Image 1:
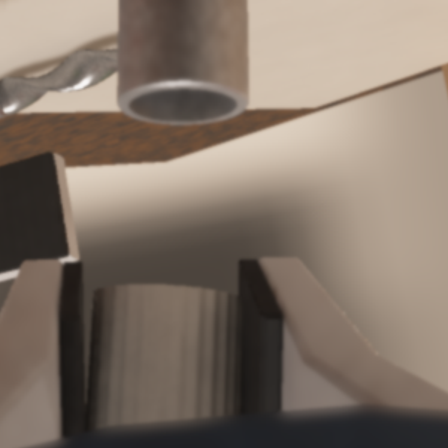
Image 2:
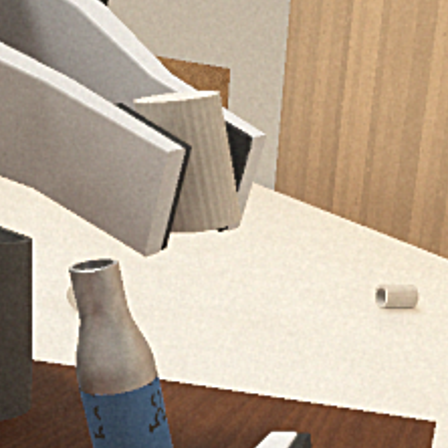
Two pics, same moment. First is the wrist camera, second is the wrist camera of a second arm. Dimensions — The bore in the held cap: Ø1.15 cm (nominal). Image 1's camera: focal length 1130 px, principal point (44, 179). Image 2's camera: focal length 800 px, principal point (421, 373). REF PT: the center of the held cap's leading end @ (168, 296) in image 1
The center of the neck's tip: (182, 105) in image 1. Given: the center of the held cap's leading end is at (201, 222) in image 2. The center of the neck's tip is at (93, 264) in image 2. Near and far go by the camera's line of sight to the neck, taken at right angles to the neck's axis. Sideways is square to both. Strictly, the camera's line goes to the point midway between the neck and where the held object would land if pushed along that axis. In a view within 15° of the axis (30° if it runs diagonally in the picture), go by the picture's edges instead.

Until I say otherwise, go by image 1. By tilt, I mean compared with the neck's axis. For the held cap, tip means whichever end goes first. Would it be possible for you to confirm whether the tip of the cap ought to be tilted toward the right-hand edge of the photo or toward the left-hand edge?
It ought to be tilted toward the left-hand edge.
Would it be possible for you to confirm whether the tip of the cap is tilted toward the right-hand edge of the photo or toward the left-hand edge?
It is tilted toward the right-hand edge.
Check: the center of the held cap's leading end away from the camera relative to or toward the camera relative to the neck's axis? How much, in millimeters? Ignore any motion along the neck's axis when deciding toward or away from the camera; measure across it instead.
32.5 mm away
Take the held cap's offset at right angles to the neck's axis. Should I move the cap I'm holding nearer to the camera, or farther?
I should move it nearer.
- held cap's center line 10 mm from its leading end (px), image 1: (163, 391)
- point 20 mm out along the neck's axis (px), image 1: (183, 352)
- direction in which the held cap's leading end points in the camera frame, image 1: [0.07, -0.97, 0.24]
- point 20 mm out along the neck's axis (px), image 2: (73, 174)
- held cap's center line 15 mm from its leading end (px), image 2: (186, 147)
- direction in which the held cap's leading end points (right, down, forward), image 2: [0.07, 0.90, 0.43]
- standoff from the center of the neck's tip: 10.9 mm
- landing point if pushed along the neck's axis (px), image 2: (209, 273)
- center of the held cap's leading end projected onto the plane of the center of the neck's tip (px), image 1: (168, 198)
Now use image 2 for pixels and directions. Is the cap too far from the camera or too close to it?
Too close to the camera, by 22.7 mm.
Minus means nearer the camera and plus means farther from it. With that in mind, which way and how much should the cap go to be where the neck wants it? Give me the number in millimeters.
+22.7 mm
